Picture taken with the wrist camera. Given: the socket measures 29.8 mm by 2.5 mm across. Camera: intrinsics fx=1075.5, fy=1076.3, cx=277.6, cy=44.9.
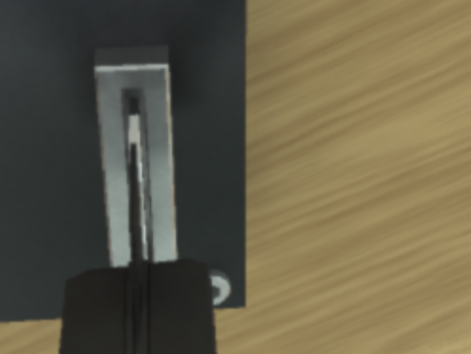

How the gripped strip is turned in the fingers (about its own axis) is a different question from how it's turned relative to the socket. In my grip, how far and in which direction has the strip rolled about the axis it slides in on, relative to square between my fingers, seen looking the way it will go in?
4° clockwise
